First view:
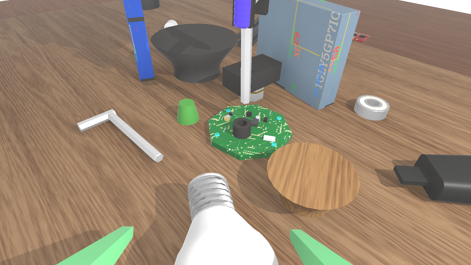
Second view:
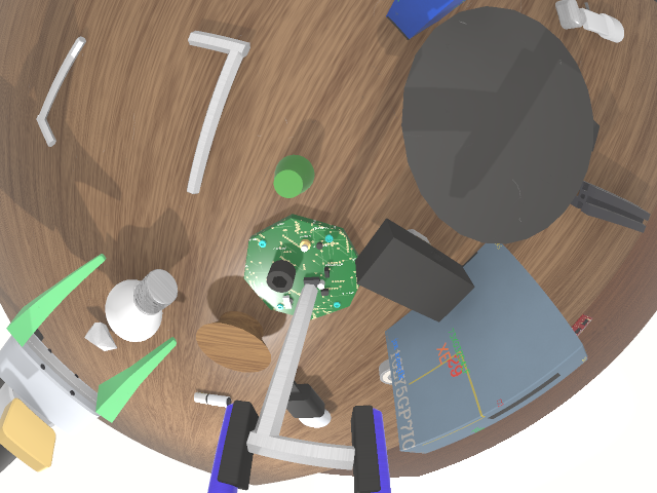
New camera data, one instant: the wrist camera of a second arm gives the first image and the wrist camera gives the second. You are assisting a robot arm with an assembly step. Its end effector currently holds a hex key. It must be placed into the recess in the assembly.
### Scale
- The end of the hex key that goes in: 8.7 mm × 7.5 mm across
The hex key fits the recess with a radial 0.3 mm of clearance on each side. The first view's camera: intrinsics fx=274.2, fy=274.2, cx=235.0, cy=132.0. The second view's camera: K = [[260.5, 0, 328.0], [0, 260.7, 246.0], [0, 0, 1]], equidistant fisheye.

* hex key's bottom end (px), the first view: (245, 101)
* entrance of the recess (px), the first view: (242, 123)
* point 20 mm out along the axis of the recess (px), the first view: (243, 103)
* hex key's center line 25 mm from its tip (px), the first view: (245, 77)
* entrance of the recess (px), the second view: (279, 282)
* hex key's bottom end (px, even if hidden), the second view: (310, 289)
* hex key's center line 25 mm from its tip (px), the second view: (300, 322)
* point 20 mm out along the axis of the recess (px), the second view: (272, 305)
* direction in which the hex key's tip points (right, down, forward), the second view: [0.14, -0.49, 0.86]
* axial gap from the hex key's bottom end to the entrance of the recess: 9.7 mm
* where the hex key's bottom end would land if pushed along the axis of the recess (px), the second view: (311, 278)
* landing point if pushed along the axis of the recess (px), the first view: (245, 110)
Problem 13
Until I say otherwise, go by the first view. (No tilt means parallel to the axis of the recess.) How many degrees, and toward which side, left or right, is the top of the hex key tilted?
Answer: 2 degrees, left
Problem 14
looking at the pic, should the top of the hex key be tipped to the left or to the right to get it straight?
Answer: right
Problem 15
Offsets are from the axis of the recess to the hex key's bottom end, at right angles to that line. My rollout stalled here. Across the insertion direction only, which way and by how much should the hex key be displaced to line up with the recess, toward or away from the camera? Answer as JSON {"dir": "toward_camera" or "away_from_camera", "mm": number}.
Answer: {"dir": "toward_camera", "mm": 19.5}
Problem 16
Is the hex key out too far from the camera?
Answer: Yes
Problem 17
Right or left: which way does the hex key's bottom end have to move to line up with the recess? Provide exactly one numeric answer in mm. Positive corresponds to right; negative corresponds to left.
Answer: -1.9
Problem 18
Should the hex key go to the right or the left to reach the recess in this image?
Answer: The left
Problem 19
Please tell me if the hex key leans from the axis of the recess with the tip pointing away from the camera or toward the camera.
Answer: away
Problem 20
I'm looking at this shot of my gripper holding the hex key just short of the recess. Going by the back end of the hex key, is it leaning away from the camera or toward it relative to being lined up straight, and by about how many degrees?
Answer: Toward the camera, 5°
